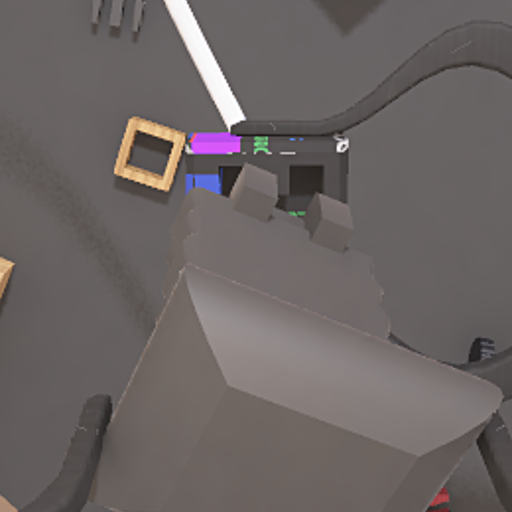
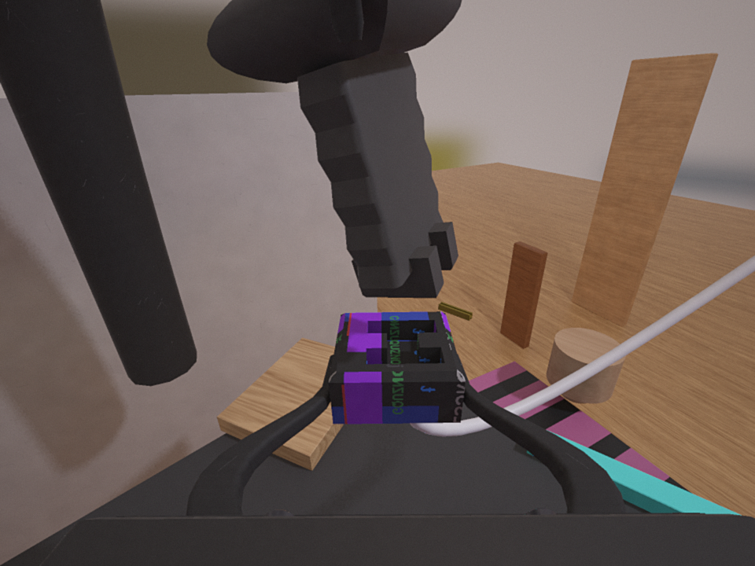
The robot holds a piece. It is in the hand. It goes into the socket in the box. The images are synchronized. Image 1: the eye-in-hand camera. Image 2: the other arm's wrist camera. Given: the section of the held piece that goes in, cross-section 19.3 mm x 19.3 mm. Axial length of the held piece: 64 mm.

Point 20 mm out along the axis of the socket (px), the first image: (272, 242)
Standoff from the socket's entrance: 19.3 mm
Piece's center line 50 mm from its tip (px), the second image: (357, 56)
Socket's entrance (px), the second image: (402, 340)
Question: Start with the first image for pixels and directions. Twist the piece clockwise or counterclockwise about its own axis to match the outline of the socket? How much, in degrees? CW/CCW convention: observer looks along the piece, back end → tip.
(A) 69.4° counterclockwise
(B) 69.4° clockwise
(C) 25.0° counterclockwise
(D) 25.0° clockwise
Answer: C
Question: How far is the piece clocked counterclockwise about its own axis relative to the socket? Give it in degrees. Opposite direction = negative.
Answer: -25.0
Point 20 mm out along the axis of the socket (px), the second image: (403, 275)
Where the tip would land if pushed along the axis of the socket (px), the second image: (411, 340)
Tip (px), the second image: (412, 278)
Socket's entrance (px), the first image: (271, 217)
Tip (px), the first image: (273, 228)
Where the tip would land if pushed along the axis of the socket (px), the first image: (272, 205)
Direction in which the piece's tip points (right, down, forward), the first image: [0.01, -0.45, 0.89]
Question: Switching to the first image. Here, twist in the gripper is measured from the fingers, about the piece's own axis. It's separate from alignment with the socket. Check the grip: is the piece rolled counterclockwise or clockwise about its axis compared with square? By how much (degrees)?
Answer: Clockwise, 25.1°
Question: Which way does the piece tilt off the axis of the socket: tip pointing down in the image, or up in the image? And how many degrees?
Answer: Up, 13.6°
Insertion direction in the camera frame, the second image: [0.02, 0.89, 0.46]
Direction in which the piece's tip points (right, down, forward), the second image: [0.26, 0.86, 0.45]
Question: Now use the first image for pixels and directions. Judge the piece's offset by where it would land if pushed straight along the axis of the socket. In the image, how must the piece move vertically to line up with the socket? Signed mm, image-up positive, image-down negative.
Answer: -2.3 mm
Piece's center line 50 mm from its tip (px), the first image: (282, 408)
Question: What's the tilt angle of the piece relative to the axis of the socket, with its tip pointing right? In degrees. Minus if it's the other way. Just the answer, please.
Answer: -0.8
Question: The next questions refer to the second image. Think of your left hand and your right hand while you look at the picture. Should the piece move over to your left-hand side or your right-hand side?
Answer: It should move over to the left-hand side.
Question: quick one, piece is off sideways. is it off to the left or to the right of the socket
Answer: to the right
